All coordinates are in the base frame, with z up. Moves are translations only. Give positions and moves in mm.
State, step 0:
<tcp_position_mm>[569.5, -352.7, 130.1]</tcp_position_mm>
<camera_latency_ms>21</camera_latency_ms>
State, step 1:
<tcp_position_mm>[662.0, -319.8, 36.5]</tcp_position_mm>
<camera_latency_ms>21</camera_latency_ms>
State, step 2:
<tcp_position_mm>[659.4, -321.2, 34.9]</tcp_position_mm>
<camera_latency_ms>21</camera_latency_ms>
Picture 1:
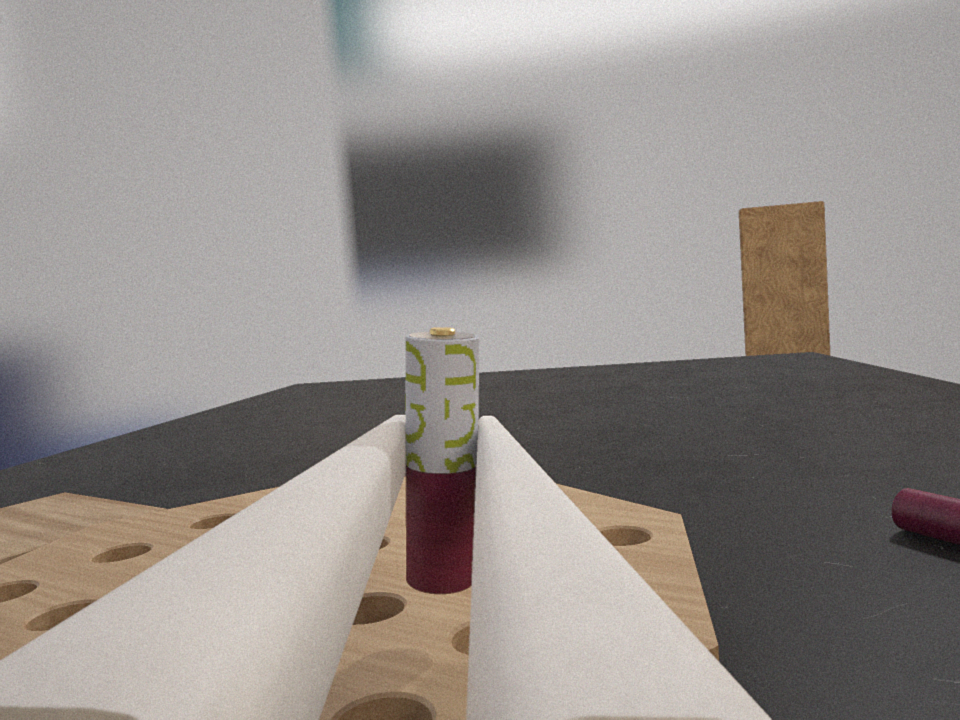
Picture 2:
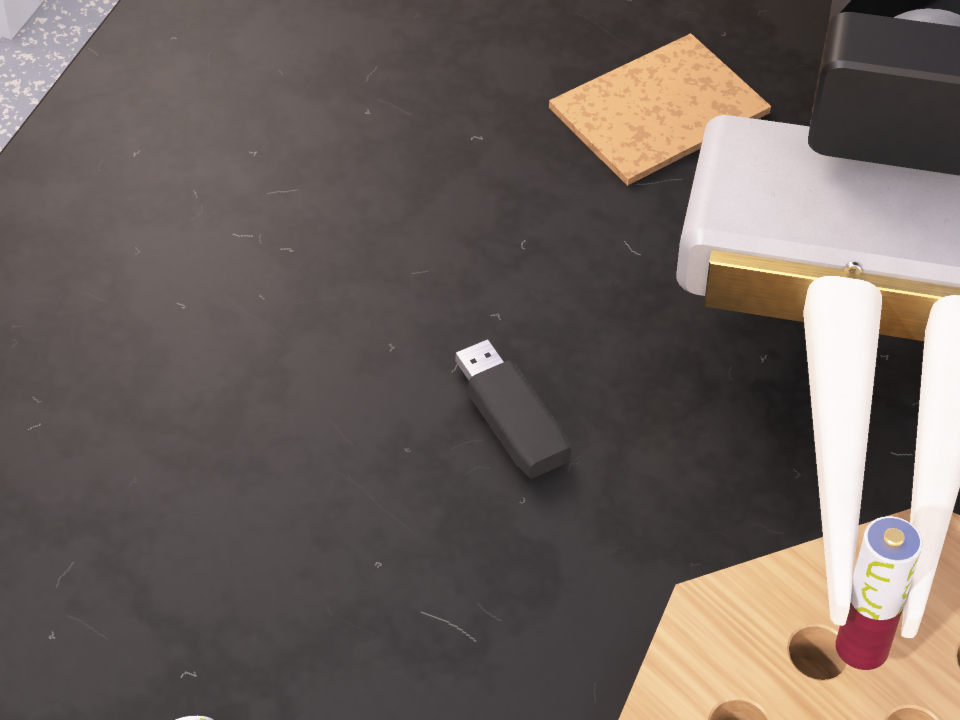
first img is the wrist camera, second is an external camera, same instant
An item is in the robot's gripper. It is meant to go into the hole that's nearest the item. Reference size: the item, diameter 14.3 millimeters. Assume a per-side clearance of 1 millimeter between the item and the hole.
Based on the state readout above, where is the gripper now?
[659.4, -321.2, 34.9]
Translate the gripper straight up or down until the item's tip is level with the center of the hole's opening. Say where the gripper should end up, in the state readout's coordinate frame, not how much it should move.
[659.4, -321.2, 23.6]
